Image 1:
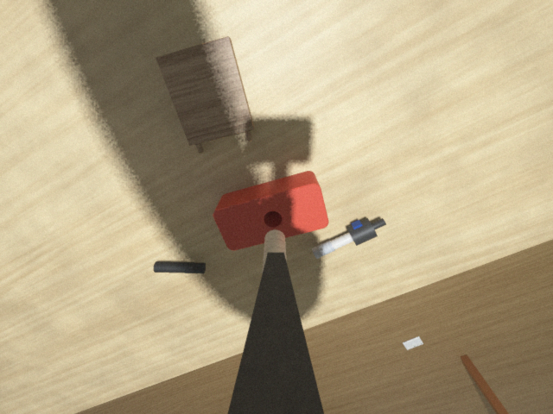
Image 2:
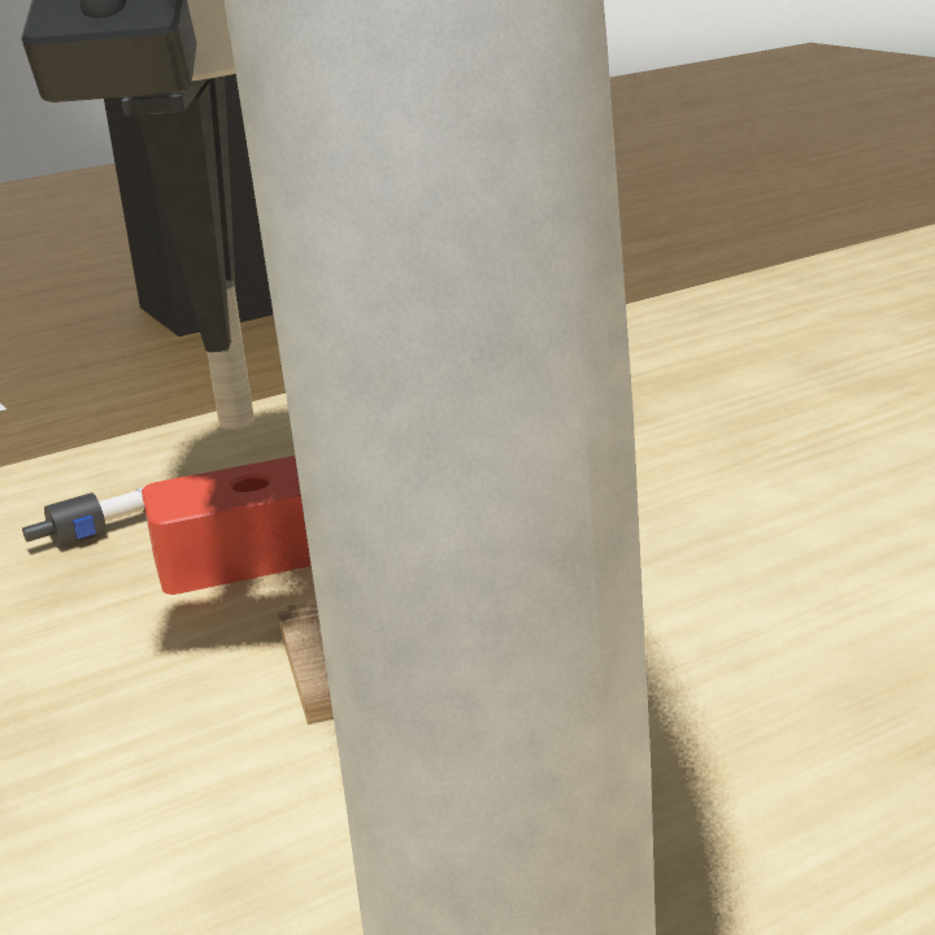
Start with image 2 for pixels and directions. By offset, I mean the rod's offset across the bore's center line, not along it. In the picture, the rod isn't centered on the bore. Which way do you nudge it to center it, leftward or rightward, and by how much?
Rightward, 2 mm
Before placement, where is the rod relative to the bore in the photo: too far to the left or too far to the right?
It's too far to the left.
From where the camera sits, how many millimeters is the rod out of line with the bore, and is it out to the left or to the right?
2 mm, to the left
